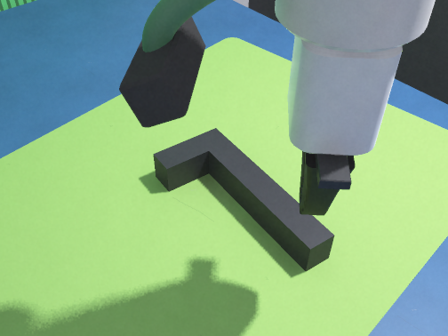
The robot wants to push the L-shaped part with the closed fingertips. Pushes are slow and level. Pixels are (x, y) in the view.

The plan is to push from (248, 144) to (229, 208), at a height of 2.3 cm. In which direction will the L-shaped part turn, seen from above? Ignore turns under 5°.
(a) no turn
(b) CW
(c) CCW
c
